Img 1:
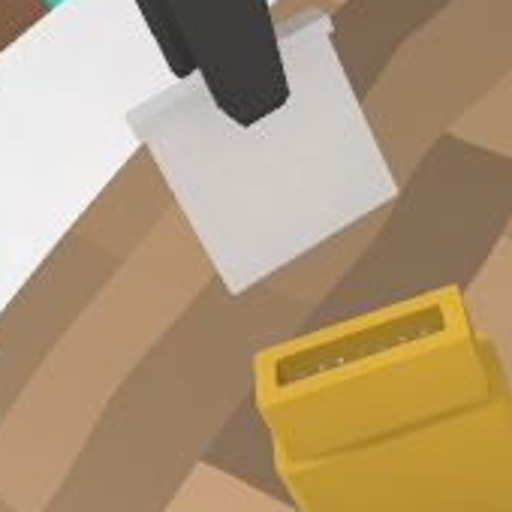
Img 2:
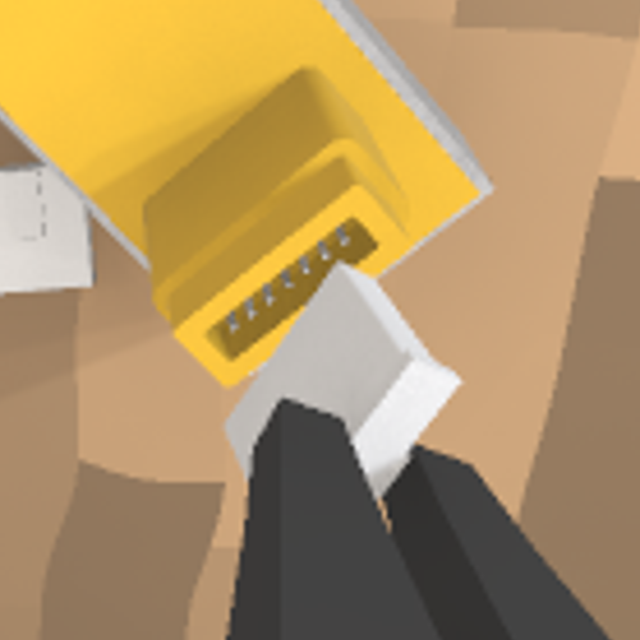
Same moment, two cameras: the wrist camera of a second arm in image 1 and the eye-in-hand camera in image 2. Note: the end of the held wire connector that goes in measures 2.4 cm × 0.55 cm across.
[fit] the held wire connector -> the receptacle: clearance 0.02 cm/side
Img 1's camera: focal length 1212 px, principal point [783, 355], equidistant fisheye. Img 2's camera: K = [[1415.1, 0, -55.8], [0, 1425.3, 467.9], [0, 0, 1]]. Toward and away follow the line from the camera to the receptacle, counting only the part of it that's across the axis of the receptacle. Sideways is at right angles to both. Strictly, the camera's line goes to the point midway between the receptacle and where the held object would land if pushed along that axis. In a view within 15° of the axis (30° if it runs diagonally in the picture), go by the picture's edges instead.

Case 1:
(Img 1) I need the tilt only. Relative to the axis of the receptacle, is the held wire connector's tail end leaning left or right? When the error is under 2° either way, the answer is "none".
Left
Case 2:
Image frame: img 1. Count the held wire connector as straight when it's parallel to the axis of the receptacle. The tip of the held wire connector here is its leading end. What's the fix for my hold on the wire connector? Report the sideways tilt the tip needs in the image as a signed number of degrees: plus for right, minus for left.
-4.0°
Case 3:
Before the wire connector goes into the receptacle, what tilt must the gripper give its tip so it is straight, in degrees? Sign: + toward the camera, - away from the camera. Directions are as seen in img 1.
-6.3°
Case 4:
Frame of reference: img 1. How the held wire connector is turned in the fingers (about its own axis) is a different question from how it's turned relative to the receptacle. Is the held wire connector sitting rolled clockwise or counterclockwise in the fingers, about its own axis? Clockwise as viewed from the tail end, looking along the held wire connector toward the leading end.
Clockwise
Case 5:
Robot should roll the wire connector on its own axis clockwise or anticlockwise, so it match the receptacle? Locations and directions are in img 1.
clockwise
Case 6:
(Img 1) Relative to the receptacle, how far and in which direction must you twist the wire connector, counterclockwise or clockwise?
Twist it 17.6° clockwise.
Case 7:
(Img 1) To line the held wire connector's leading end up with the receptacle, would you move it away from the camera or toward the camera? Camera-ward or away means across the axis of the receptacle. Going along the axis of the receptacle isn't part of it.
Away
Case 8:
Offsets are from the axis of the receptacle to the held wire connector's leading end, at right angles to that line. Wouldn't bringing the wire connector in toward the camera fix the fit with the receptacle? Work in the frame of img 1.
No
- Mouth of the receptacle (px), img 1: [358, 345]
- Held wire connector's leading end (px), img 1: [311, 237]
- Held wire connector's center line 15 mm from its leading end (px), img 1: [259, 135]
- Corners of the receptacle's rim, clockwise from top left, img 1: [274, 360], [439, 303], [445, 329], [276, 388]
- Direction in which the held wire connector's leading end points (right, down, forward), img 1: [0.21, 0.73, 0.64]
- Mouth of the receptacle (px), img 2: [289, 291]
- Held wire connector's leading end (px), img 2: [296, 354]
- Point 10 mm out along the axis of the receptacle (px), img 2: [300, 325]
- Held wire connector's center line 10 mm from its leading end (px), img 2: [320, 397]
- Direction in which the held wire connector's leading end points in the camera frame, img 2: [-0.06, -0.54, 0.84]
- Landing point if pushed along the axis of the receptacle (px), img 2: [274, 281]
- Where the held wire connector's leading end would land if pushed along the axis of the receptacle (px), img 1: [363, 355]
